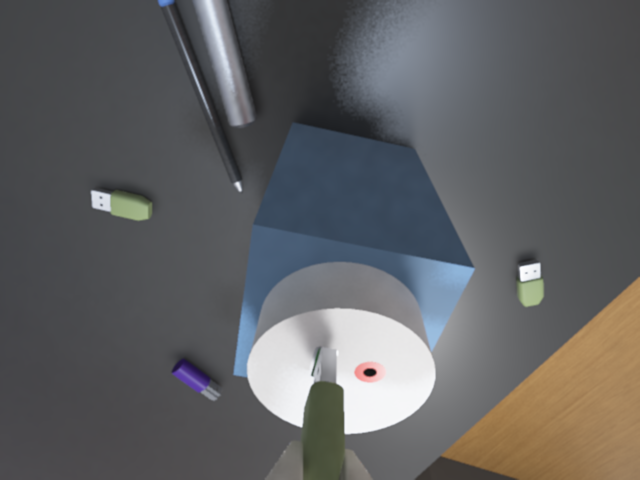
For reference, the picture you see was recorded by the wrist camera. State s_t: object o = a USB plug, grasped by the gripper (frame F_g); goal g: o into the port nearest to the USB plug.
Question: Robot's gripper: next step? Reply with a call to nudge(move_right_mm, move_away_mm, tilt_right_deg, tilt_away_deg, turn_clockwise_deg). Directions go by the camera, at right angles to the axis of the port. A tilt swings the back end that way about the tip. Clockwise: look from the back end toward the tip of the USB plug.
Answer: nudge(-0.7, 3.9, 0, -1, 0)
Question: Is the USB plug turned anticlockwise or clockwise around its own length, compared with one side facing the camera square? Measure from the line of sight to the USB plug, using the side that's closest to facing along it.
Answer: Clockwise
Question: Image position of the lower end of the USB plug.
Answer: (325,361)
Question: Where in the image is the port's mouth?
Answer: (322,364)
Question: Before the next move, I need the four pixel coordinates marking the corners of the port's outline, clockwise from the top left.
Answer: (318,348), (335,351), (326,379), (310,376)
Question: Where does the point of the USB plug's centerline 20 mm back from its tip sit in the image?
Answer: (322,427)
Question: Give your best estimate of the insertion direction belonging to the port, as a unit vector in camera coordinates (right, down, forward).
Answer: [0.05, -0.53, 0.85]
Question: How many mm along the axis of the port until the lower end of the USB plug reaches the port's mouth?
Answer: 2.2 mm
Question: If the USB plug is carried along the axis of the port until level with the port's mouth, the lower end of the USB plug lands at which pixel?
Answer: (325,355)
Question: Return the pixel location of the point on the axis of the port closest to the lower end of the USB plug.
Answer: (322,370)
